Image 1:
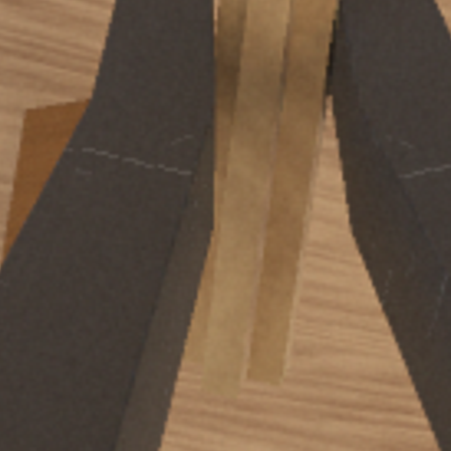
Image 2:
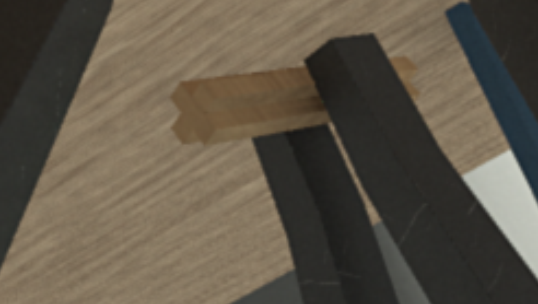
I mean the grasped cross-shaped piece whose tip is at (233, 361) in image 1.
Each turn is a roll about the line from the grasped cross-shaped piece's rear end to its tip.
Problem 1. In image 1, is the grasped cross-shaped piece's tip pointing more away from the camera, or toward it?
Away
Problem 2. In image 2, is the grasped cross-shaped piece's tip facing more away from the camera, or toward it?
Toward
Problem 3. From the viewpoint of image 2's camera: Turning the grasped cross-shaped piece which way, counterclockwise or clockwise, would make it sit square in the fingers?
Clockwise
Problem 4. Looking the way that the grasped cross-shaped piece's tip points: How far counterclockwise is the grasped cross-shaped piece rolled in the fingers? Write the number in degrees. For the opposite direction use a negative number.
-17
